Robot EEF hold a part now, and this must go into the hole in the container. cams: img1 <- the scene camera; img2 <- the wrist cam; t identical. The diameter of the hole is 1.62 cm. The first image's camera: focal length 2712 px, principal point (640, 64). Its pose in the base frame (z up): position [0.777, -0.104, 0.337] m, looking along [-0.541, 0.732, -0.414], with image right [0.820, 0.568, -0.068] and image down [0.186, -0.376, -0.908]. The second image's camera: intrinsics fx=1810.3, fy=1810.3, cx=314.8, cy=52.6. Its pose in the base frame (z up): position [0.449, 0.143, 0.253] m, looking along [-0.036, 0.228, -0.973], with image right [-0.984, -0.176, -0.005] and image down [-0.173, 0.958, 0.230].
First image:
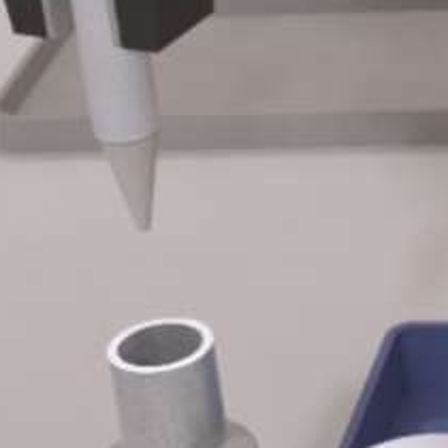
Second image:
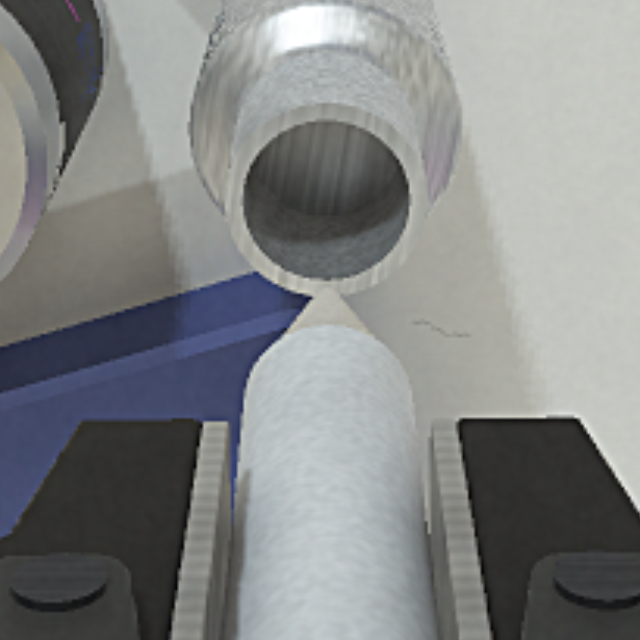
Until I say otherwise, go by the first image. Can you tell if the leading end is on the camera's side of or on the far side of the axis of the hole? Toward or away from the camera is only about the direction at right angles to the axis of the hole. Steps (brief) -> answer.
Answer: The first image: leading end at (144, 229), hole at (160, 344)
The second image: leading end at (327, 300), hole at (326, 201)
Let g be the gap along the axis, d the offset away from the first image's camera, and s the offset to the right in the first image
s ≈ 0.5 mm
In the first image it looks 21.3 mm out along the axis: 0.87 g + 0.49 d = 21.3
In the second image it looks 0.1 mm across the axis (right is positive): 0.62 d - 0.79 s = 0.1
Solving: g = 24.0 mm, d = 0.8 mm
Final answer: far side
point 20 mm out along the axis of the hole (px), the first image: (144, 250)
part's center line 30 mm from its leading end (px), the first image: (119, 81)
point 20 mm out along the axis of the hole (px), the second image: (326, 273)
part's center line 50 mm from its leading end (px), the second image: (330, 619)
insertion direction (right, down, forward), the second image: [0.01, -0.23, 0.97]
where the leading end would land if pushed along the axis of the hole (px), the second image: (326, 210)
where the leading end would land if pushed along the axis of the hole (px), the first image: (162, 342)
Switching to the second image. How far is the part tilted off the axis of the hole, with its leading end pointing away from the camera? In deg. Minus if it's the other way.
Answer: 0
